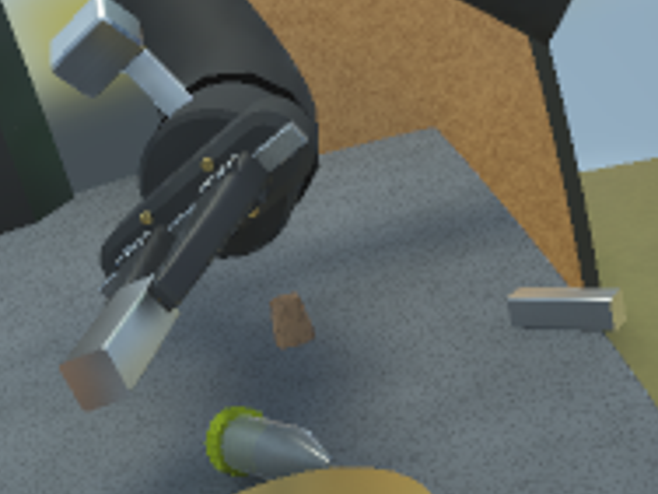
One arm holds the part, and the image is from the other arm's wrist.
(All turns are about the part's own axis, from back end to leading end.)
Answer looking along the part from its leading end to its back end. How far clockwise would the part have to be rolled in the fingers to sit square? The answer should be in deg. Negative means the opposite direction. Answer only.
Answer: -17
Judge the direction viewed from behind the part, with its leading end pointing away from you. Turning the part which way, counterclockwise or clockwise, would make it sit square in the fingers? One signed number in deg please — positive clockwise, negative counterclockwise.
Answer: 17
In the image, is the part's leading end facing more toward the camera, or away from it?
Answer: Toward
